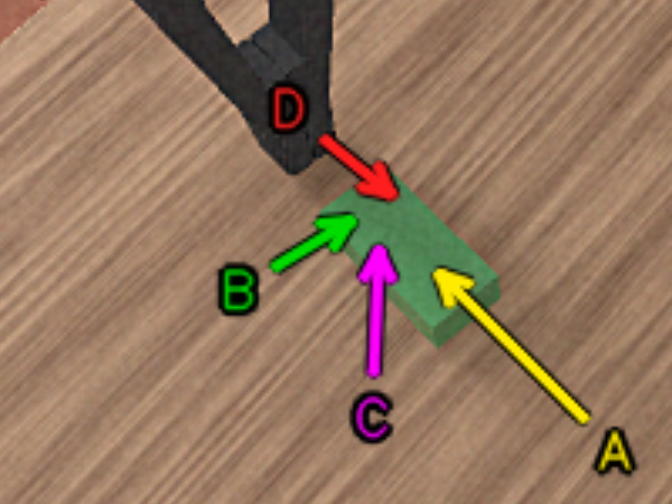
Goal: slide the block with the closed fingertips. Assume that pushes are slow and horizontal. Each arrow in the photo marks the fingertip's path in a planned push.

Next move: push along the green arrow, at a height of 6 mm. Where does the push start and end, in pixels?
From [276, 266] to [350, 221]

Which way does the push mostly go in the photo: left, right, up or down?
right

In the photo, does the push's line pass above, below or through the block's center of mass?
Above it

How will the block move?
It slides, and turns clockwise by about 25° (seen from above).
